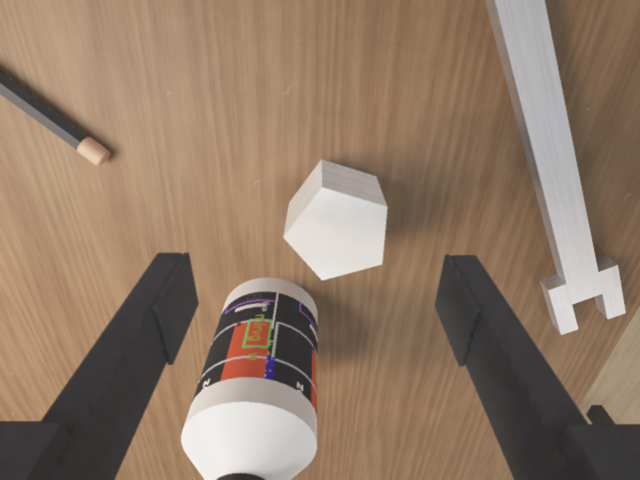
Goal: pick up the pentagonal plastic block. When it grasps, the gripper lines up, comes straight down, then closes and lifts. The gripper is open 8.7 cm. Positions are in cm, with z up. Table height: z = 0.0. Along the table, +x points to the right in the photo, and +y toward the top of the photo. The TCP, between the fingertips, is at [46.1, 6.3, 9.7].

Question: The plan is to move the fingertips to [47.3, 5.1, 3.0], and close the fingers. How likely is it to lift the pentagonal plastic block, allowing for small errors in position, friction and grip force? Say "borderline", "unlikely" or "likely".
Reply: likely

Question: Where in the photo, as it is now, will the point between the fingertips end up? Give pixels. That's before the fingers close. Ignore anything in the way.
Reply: [339, 223]

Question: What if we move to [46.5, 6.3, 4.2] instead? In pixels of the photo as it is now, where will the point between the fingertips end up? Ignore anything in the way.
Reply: [326, 212]

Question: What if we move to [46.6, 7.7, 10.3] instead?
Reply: [333, 256]

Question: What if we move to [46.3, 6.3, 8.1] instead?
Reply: [321, 257]

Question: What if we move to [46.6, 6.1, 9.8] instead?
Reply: [331, 285]
